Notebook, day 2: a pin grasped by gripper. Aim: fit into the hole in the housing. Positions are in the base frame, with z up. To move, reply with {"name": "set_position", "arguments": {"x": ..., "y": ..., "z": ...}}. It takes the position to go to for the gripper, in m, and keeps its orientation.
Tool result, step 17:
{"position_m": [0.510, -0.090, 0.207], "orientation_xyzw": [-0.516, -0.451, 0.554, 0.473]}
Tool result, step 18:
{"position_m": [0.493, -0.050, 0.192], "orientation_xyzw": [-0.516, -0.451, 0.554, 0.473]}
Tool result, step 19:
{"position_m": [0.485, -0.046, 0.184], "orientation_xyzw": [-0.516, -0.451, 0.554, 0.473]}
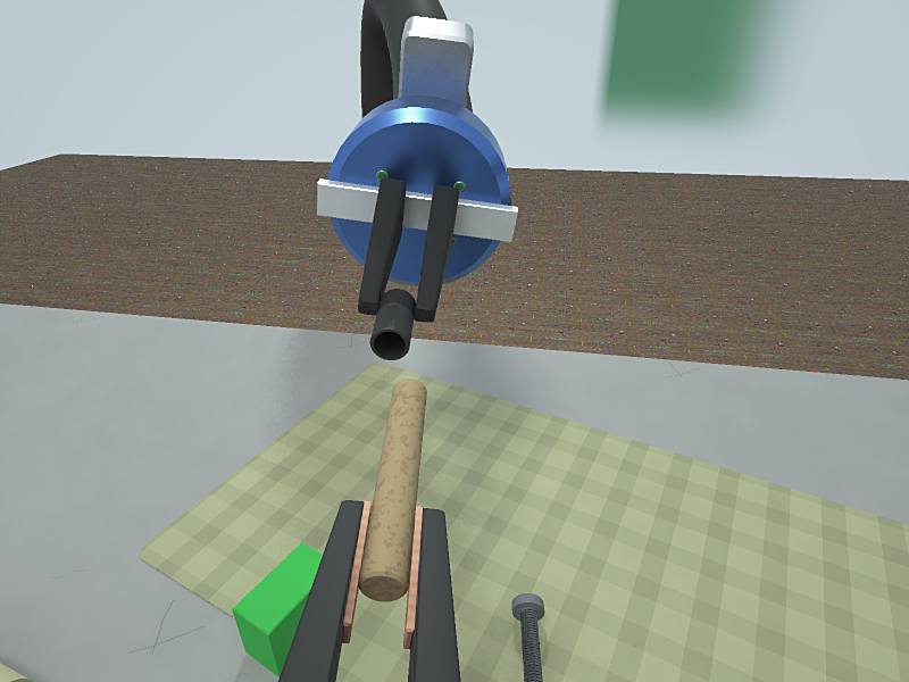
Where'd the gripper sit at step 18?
[0.493, -0.050, 0.192]
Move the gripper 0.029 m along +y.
{"name": "set_position", "arguments": {"x": 0.485, "y": -0.017, "z": 0.184}}
